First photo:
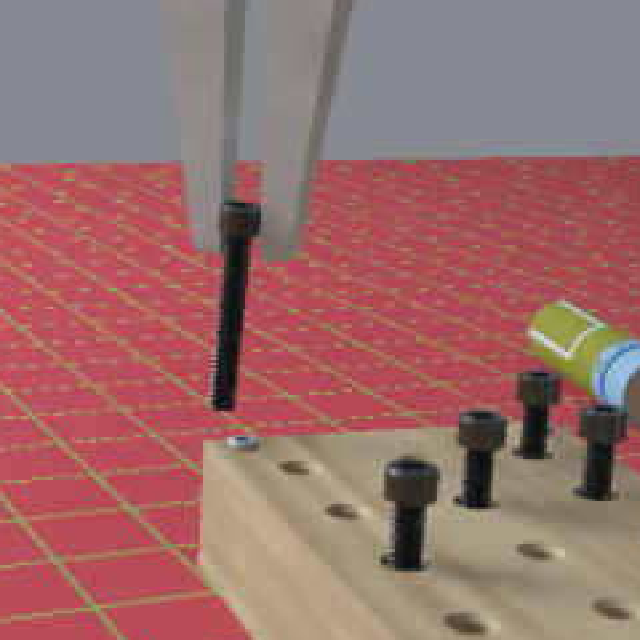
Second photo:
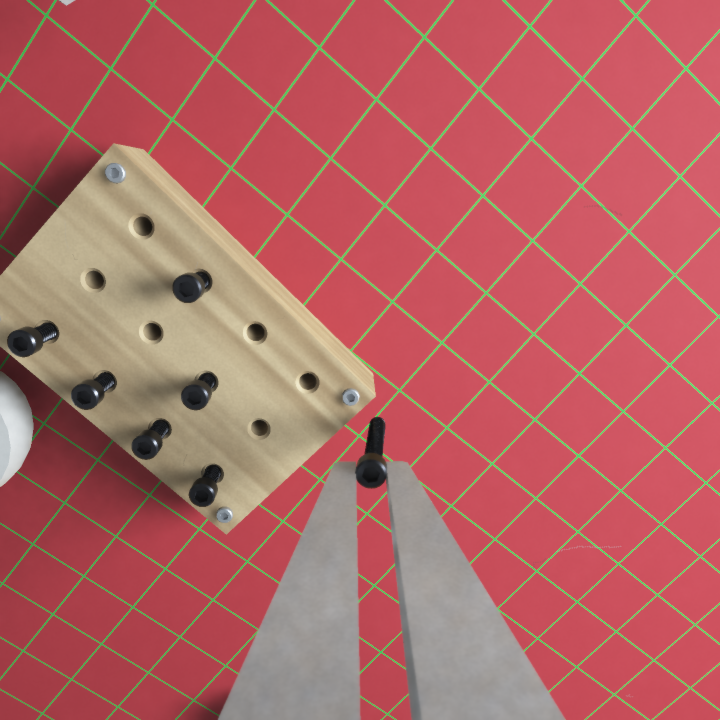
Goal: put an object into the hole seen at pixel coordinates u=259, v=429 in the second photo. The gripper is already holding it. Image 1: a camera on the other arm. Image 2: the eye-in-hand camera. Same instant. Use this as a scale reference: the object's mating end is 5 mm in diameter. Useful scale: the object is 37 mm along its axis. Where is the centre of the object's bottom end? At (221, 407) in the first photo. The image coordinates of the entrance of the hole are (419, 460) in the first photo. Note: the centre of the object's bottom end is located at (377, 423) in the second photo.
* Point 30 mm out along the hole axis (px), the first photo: (432, 290)
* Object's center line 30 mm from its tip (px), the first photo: (238, 246)
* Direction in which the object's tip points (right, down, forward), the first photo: [-0.10, 0.93, 0.34]
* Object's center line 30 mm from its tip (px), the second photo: (372, 463)
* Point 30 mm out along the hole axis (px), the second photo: (241, 473)
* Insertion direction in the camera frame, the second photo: [-0.01, -0.28, 0.96]
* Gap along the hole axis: 4.2 mm
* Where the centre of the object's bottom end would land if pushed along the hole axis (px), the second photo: (377, 418)
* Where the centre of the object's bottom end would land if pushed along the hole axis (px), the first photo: (220, 429)
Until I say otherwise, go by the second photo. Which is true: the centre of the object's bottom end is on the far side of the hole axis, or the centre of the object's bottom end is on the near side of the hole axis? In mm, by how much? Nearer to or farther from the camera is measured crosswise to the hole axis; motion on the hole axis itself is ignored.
Near side, 8.8 mm
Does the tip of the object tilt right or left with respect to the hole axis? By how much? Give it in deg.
Right, 5 degrees
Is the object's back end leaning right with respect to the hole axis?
No
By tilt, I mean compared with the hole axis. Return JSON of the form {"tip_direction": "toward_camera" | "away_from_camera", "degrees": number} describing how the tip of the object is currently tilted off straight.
{"tip_direction": "away_from_camera", "degrees": 2}
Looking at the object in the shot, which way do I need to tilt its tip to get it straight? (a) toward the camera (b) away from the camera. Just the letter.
a
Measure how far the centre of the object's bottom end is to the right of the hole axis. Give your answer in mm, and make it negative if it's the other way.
35.9
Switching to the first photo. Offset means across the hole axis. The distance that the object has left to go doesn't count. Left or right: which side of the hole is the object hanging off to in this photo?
left
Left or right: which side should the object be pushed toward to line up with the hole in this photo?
right
